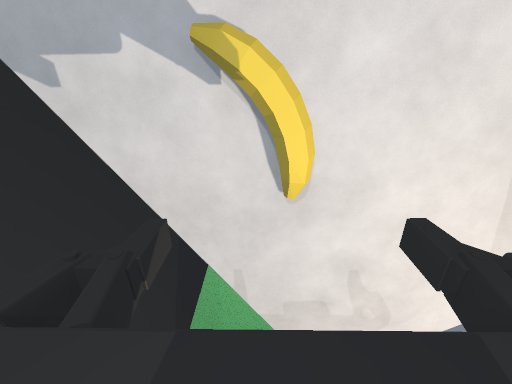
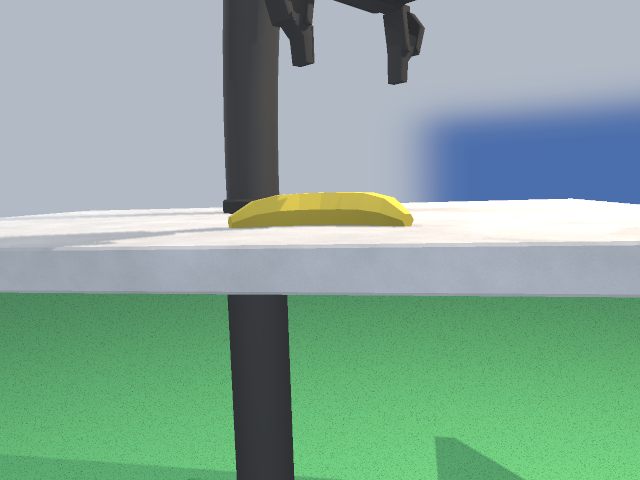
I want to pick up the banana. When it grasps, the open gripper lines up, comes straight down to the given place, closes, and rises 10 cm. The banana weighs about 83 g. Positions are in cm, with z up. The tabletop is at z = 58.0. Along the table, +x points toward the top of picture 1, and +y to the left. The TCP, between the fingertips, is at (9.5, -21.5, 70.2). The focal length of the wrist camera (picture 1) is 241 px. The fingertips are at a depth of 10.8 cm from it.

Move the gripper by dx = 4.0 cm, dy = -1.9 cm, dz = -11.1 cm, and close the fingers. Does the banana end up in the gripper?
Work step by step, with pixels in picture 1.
Open fingertips: (234, 112) and (364, 110)
Their height above the table: 1.1 cm
Way in: clear.
The fingers overlap it by 1.7 cm from their tips.
Width at the pads: 4.0 cm
Once gripped, the pads press on it head-on.
Weight: about 83 g
Center of mass: (273, 110), 0.6 cm horizontally from the middle of where it's gripped
The pads can hold that.
Answer: Yes

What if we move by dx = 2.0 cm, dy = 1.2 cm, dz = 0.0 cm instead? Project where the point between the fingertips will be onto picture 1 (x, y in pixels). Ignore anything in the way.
(258, 192)

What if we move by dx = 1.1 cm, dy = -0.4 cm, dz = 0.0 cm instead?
(294, 211)
